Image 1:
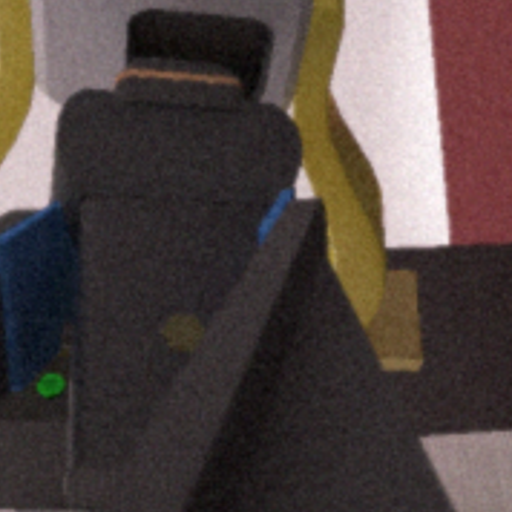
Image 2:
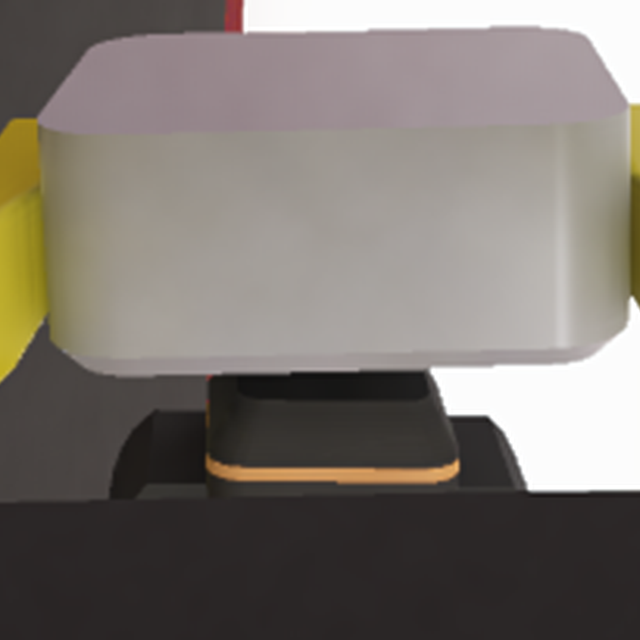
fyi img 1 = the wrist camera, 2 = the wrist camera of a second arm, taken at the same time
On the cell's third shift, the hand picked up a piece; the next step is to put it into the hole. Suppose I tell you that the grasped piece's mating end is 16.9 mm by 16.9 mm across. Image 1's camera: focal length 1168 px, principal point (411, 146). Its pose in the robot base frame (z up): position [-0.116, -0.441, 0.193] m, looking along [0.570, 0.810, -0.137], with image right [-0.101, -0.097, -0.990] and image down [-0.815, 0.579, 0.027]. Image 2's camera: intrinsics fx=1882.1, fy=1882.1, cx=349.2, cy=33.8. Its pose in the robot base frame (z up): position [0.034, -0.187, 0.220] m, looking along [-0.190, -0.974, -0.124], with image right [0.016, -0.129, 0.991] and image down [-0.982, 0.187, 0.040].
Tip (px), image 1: (174, 89)
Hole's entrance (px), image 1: (198, 60)
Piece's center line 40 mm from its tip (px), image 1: (176, 352)
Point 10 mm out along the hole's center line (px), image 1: (195, 117)
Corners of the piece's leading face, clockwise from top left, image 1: (131, 55), (228, 64), (213, 120), (121, 113)
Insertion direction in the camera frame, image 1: [-0.06, -0.82, 0.58]
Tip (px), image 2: (330, 365)
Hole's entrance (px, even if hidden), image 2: (284, 300)
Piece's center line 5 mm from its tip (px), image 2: (327, 433)
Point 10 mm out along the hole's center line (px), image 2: (289, 435)
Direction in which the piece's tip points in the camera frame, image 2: [0.04, -0.98, -0.18]
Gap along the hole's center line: 4.3 mm
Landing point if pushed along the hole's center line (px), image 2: (328, 306)
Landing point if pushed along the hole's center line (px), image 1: (175, 65)
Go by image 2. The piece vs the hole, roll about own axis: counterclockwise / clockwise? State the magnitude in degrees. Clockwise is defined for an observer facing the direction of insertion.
Clockwise, 4°
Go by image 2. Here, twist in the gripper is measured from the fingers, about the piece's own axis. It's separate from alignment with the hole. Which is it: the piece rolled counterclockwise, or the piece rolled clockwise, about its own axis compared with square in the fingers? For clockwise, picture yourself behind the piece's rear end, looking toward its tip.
Clockwise
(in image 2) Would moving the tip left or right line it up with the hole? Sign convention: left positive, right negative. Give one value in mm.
3.0
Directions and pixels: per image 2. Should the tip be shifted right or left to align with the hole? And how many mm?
Left, 3.0 mm
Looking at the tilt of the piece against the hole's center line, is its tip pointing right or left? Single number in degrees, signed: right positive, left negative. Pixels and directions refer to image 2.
4
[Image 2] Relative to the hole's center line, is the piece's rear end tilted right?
No
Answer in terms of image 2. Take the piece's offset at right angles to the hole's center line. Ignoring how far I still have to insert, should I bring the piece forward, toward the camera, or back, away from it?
I should bring it back.
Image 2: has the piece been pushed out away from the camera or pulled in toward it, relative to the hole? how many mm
pulled in toward the camera, 1.7 mm
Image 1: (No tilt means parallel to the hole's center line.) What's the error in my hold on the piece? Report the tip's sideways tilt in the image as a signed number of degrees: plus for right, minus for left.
-4°
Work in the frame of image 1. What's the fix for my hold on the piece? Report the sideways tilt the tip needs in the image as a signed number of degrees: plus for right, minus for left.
4°
